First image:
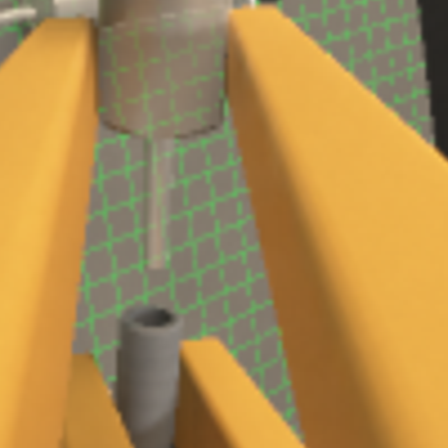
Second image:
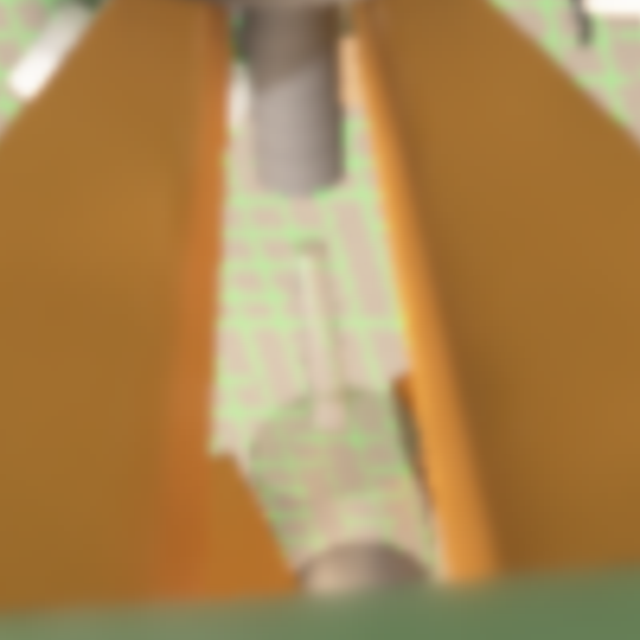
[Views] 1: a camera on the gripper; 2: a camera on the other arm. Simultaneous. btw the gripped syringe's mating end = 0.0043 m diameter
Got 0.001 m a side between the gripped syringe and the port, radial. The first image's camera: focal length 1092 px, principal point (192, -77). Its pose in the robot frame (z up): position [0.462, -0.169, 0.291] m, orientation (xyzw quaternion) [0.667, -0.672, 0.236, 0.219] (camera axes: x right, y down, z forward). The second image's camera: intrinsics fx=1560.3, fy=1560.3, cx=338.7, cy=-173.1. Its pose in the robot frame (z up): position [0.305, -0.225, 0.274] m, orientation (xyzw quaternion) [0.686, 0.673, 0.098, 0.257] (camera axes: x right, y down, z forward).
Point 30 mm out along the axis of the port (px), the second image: (315, 419)
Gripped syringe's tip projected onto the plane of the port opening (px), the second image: (303, 176)
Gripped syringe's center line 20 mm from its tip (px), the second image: (332, 417)
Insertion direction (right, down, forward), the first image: [-0.08, 0.99, 0.10]
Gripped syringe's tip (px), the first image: (154, 263)
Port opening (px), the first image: (151, 316)
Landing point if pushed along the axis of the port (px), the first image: (150, 317)

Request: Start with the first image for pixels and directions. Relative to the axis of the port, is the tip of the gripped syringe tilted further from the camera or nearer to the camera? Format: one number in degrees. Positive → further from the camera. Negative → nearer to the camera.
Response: 6

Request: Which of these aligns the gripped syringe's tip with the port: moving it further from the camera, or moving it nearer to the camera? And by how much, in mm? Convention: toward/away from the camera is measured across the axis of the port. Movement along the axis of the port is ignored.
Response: 0.4 mm further
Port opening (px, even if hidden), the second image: (301, 174)
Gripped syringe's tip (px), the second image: (307, 246)
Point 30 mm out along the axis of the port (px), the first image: (166, 113)

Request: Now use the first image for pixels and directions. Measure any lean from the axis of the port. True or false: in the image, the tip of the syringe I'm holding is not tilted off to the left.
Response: True

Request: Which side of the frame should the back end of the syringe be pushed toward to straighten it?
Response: Right
